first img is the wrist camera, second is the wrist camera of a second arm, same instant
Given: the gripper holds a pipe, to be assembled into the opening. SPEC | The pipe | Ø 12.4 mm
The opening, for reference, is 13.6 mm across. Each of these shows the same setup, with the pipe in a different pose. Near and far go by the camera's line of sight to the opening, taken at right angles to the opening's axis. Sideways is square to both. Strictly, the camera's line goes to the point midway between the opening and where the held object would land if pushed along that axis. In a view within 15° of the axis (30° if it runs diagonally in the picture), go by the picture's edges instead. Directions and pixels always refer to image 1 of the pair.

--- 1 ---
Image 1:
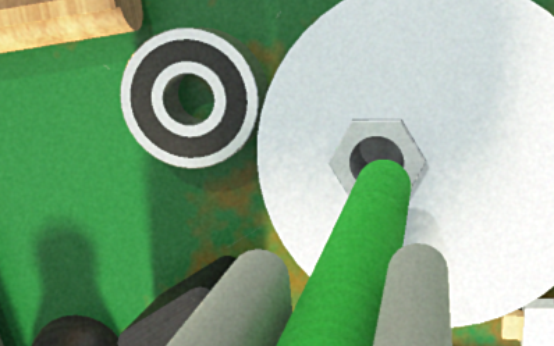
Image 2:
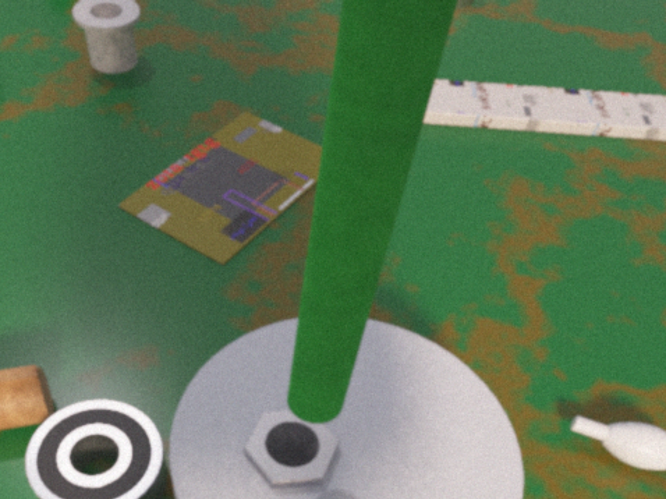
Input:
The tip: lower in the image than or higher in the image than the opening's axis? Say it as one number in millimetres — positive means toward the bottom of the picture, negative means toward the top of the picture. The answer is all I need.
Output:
2
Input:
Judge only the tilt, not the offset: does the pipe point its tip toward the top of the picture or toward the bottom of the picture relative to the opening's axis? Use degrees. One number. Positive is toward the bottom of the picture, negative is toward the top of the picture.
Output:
0

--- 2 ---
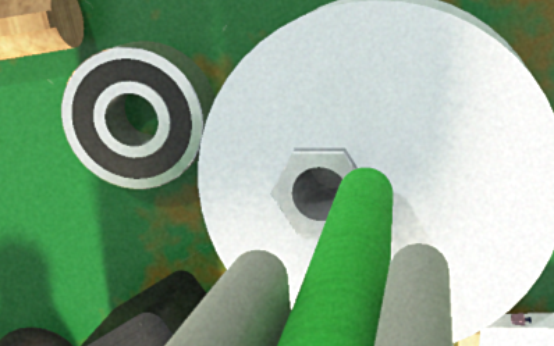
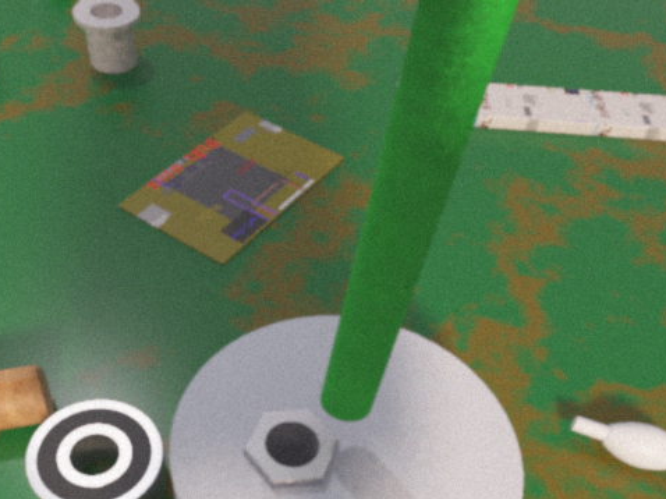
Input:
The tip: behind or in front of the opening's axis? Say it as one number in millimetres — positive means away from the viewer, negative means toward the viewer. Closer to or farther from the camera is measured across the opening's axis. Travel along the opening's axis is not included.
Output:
-8
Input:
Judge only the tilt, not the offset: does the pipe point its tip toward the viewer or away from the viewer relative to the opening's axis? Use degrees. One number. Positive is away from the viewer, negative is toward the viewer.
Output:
7

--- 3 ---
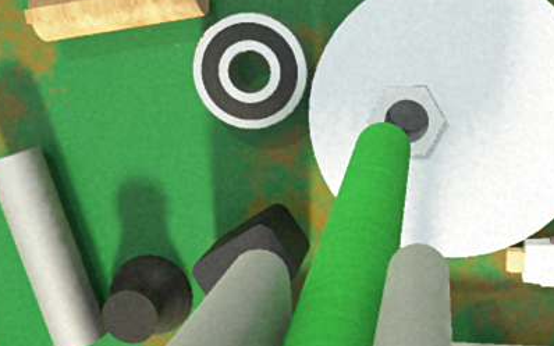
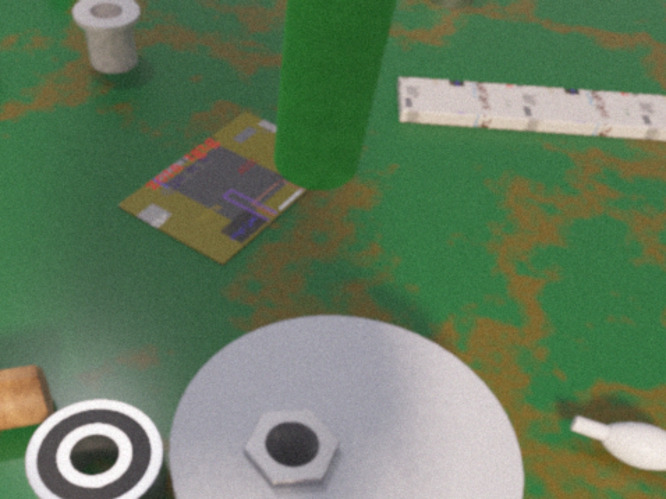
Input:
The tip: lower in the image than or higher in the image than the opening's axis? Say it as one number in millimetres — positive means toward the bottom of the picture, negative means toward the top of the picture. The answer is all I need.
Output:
-4
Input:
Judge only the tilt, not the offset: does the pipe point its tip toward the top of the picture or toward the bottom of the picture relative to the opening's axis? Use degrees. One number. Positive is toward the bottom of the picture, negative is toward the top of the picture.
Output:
-5

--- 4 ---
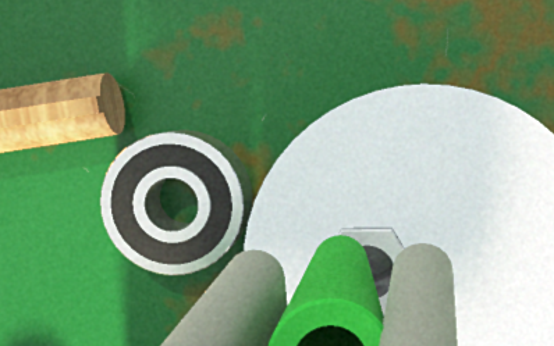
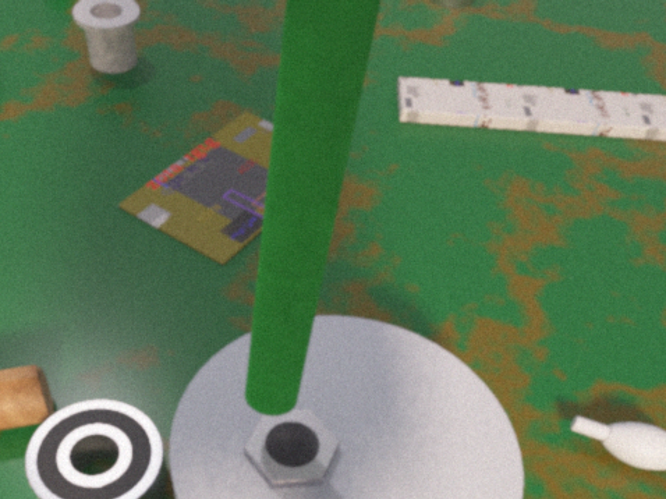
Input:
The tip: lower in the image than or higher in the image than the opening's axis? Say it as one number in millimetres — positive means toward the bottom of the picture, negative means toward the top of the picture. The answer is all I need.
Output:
-5
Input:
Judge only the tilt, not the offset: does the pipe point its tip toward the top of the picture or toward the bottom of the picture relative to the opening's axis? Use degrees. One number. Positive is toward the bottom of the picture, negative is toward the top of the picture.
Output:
7

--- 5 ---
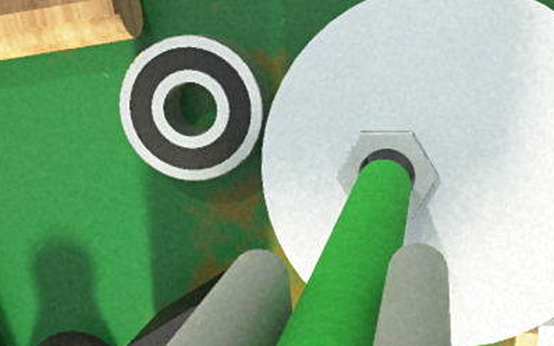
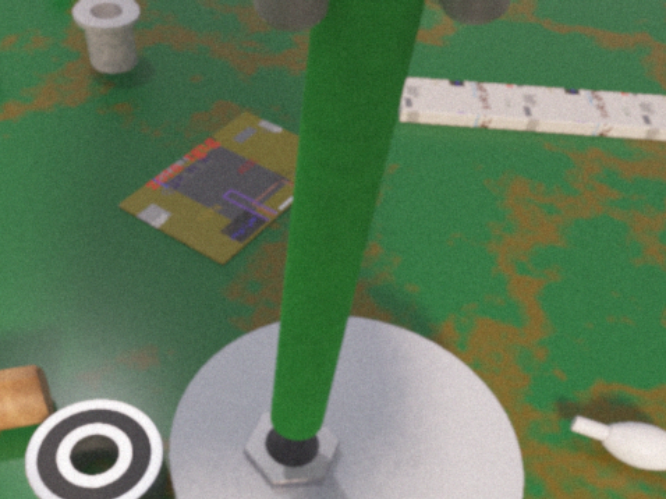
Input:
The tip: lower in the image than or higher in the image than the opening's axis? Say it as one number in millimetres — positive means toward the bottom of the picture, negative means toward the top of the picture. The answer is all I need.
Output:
0
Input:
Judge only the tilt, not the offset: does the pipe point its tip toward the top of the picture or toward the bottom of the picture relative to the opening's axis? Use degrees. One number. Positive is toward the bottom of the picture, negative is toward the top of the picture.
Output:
0
